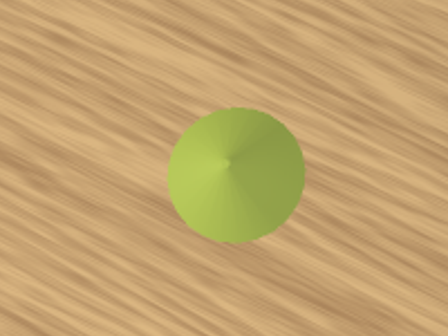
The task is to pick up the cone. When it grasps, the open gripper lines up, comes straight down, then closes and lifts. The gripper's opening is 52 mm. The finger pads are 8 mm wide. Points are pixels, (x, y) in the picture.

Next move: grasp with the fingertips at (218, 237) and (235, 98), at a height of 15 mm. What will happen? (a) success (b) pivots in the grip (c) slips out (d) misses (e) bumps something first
c
